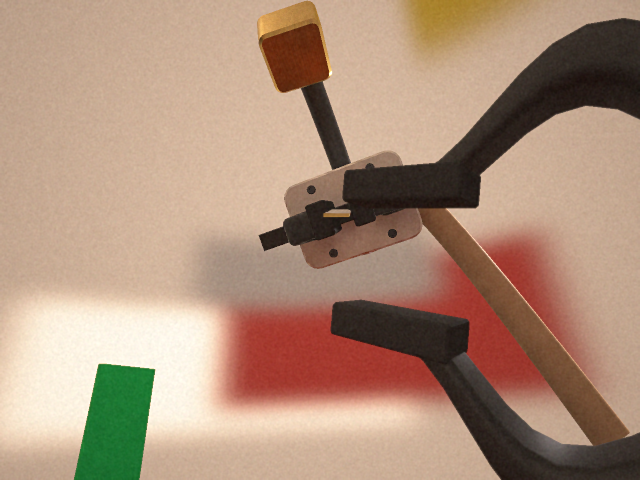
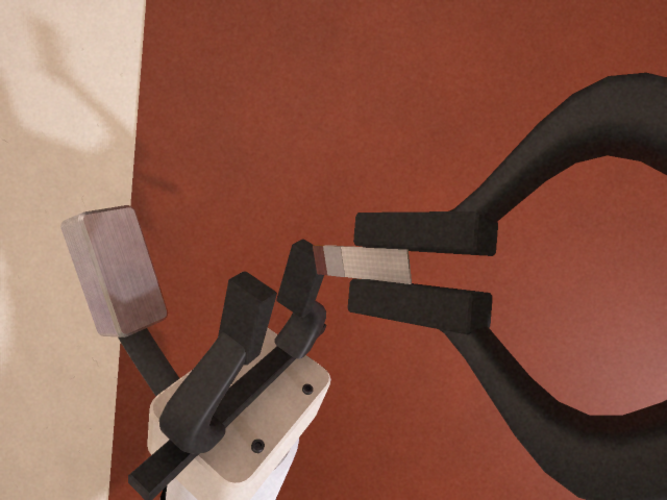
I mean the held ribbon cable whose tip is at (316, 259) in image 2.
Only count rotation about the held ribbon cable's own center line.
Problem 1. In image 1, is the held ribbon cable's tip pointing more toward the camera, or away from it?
Toward
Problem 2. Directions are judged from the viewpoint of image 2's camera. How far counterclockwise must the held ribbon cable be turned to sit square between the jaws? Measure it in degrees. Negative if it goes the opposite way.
-20
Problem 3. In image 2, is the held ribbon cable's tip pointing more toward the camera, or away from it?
Away
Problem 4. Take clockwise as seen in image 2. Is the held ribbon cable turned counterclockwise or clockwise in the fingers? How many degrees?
Counterclockwise, 20 degrees
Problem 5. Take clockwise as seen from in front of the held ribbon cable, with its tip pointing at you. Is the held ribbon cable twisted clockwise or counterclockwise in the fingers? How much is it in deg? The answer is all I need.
Clockwise, 20 degrees
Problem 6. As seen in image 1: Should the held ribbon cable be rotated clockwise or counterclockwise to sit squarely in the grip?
Counterclockwise
